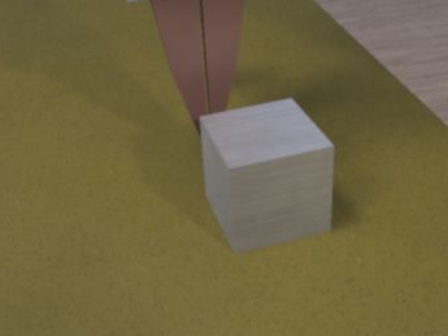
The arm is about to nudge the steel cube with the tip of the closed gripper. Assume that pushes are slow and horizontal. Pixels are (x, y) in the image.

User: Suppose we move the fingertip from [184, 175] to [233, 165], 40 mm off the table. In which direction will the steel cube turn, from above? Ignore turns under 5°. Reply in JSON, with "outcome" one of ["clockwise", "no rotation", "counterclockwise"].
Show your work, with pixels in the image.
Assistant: In the image, it goes mostly right.
The center of mass is at [264, 173]. Projected to the push's height, it's at [263, 158].
The push's line passes through the center of mass.
Pushing right, through the center of mass, slides it with almost no turn.
Answer: {"outcome": "no rotation"}
